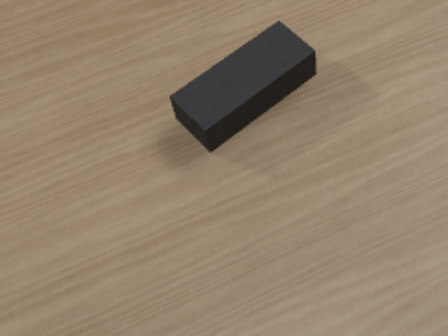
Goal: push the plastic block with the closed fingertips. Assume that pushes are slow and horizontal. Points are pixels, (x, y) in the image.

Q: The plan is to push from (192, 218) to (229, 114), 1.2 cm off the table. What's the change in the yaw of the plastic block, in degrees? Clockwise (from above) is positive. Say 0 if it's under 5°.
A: 15
